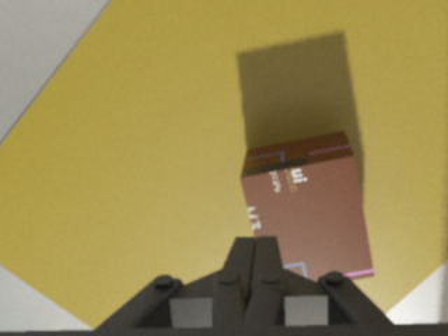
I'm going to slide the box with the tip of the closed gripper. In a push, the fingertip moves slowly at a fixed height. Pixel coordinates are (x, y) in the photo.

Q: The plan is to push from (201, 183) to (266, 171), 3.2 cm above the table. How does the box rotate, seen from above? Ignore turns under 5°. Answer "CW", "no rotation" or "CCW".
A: CW

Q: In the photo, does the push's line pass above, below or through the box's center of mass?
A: Above it

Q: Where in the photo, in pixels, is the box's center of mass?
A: (308, 210)
